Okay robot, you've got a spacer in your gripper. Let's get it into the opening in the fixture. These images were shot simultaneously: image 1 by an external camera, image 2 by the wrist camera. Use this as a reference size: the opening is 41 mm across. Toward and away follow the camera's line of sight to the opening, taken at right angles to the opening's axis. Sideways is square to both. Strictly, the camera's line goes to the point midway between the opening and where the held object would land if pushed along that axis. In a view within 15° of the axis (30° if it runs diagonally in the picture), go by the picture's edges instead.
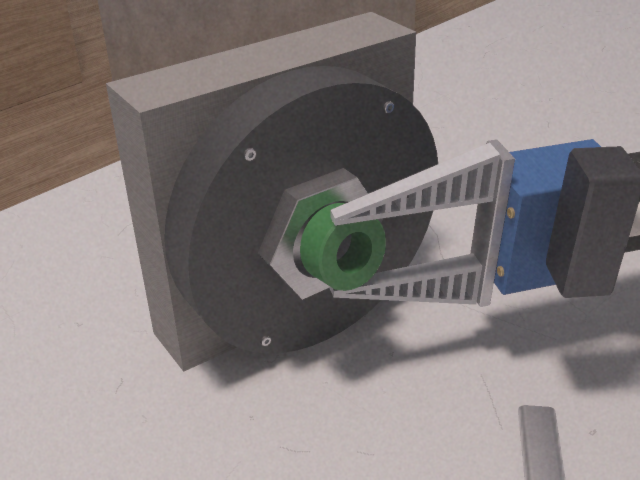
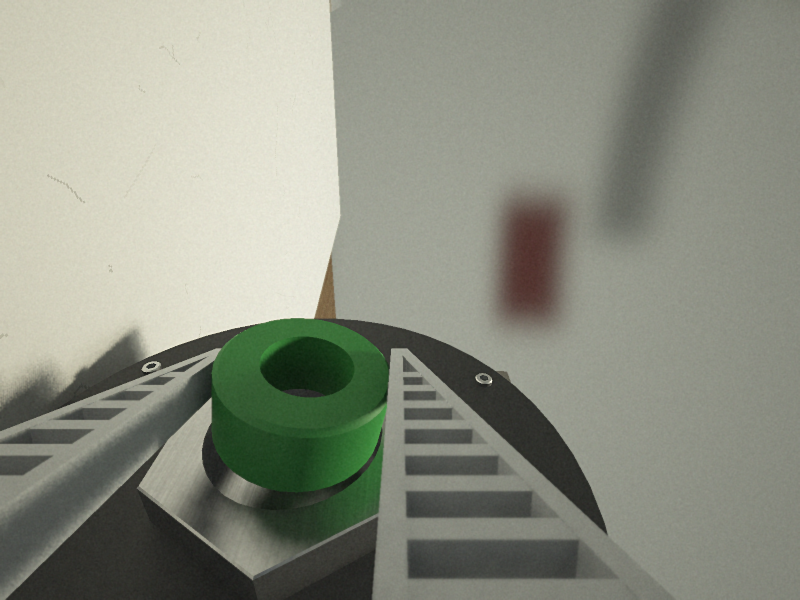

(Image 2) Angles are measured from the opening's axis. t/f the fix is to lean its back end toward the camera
false
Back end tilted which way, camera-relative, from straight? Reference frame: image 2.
Toward the camera.
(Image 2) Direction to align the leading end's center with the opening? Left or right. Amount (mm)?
Left, 1.1 mm
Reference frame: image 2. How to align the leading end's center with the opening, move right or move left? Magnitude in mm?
Left, 1.1 mm
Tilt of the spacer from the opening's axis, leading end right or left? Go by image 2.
Left
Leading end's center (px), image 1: (334, 241)
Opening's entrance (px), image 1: (329, 240)
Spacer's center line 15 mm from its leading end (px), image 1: (352, 251)
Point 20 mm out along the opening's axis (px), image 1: (354, 260)
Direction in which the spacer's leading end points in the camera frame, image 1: [-0.55, -0.31, 0.77]
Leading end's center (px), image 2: (300, 418)
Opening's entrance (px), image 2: (296, 429)
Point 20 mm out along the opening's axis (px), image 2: (288, 361)
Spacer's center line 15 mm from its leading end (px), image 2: (307, 369)
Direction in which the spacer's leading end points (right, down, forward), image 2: [-0.23, 0.85, 0.48]
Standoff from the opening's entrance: 3.5 mm
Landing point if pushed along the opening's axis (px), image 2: (301, 429)
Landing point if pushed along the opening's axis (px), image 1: (329, 238)
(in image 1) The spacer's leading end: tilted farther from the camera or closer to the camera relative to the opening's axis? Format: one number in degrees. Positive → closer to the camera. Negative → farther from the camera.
-8
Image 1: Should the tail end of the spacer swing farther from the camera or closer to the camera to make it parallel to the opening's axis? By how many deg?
Farther, 8°
